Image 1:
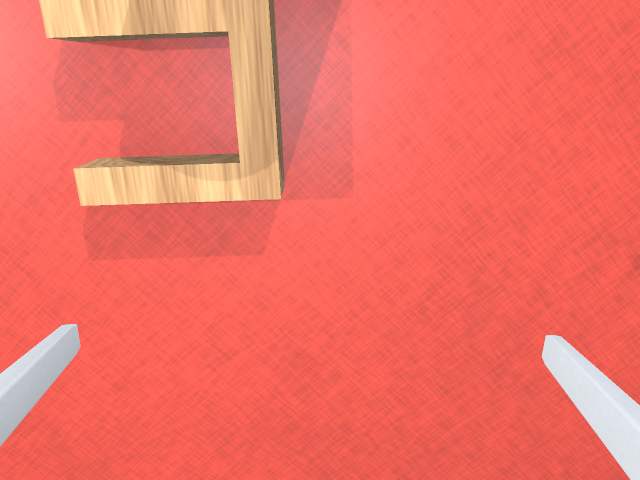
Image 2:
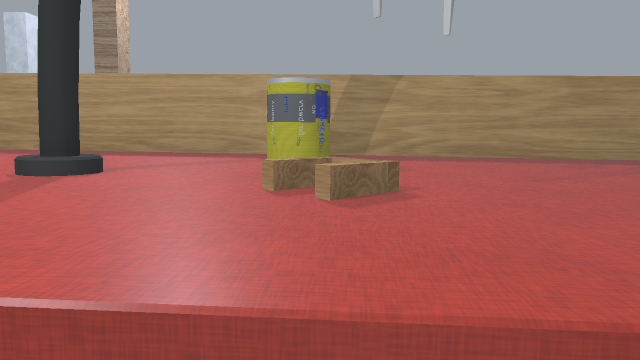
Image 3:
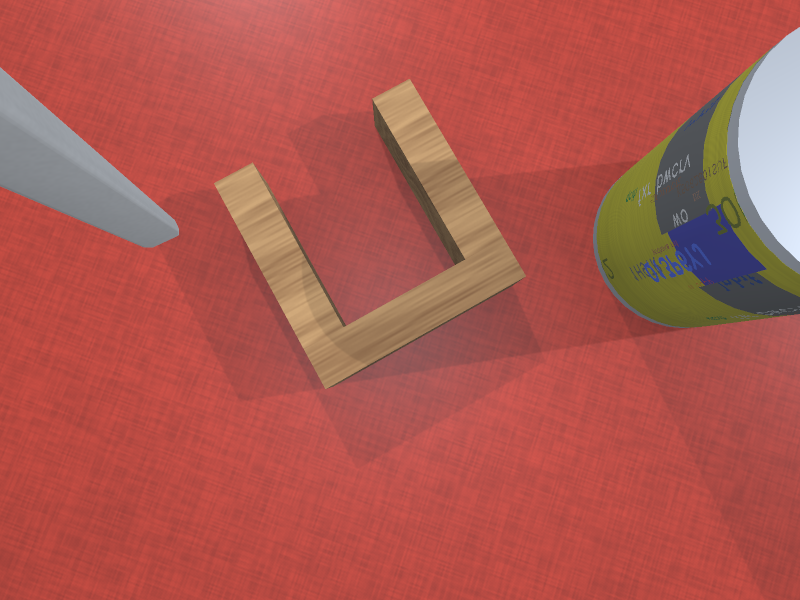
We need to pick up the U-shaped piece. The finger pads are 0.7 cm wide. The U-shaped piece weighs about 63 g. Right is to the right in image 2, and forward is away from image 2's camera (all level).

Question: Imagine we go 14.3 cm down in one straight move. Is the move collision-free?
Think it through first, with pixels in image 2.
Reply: Path of the gripper's tip: (414, 27) to (409, 185)
Height above the table: 14.7 cm to 0.4 cm
After 12.1 cm, a finger hits the U-shaped piece at (371, 162).
Answer: No
